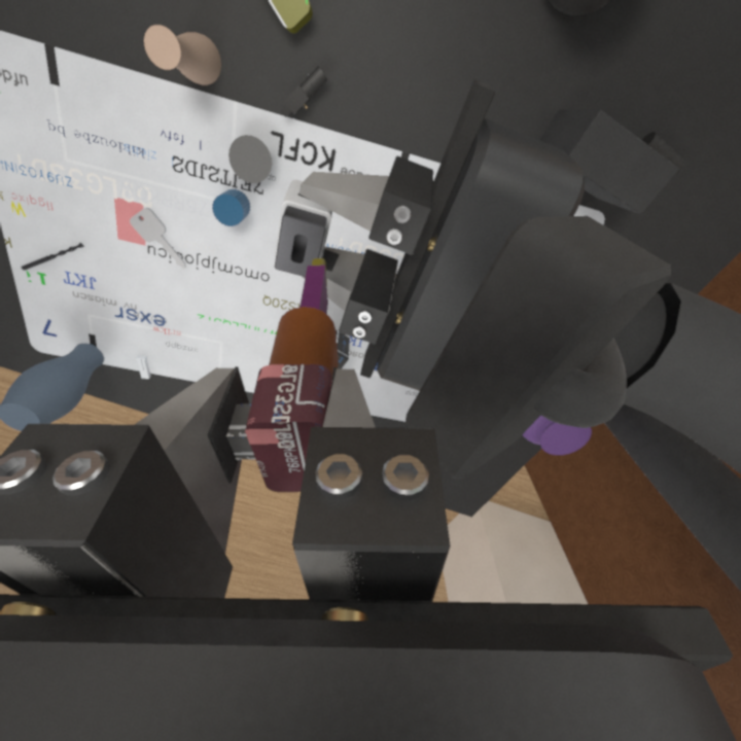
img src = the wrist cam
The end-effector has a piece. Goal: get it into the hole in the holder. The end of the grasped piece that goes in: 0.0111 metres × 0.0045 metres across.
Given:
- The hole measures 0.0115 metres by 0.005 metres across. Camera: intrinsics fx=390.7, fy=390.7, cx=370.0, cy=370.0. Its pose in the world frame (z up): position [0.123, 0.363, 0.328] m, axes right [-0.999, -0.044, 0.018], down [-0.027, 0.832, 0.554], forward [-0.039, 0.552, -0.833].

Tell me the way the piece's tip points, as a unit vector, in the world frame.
[0.01, -0.19, -0.98]
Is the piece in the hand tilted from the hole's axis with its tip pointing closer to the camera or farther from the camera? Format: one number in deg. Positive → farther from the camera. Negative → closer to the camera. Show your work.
If it were straight, the piece would be seen about 30° from end-on
It's seen about 31° from end-on
Its tail end leans 31 - 30 = 1° farther from the camera, so its tip points closer to the camera
Answer: -1
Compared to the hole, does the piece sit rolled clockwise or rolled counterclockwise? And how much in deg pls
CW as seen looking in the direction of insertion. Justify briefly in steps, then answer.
Across its tip, its midline runs from (313, 272) to (326, 271)
Matched to the hole, that would run from (313, 270) to (326, 273)
So it's rolled about 17° counterclockwise
Answer: Counterclockwise, 17°
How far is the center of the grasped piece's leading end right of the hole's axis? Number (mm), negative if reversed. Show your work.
Tip at (320, 272), hole at (299, 249)
Gap along the axis ≈ 14.2 mm
Pushed straight in, it lands at (323, 252)
Its miss has a component of 24.2 px right
Scale that way ≈ 2.76 px/mm
Offset = 24.2 / 2.76 = 8.8 mm
Answer: 8.8
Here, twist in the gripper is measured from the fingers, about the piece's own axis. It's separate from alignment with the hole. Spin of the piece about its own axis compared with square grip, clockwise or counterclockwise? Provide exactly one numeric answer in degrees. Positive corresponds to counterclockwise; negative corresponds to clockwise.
0
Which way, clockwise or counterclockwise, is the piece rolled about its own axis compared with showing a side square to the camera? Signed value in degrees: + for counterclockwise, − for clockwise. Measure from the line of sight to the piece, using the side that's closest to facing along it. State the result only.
12
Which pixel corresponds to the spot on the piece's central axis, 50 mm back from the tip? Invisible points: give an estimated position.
(305, 374)
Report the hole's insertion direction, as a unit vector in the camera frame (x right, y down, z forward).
[-0.01, -0.69, 0.72]
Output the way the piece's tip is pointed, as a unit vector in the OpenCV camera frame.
[-0.02, -0.70, 0.71]
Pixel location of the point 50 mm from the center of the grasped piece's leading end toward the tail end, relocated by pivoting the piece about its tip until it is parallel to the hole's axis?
(304, 372)
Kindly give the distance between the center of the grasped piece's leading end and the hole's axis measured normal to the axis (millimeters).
8.8 mm
